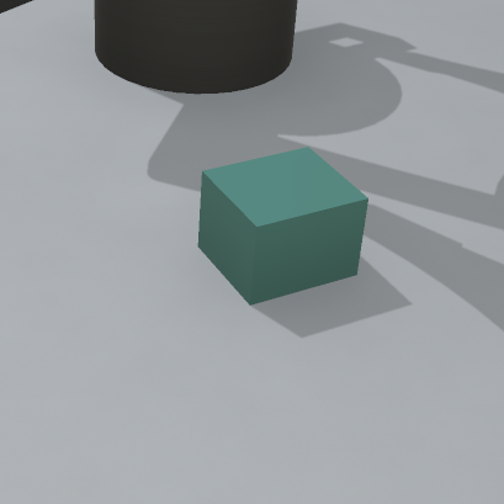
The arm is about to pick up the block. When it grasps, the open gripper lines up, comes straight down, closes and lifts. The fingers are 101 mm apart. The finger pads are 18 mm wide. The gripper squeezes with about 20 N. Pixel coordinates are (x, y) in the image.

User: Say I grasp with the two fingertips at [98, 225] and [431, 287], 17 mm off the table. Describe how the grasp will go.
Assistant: It slips out as the fingers close.
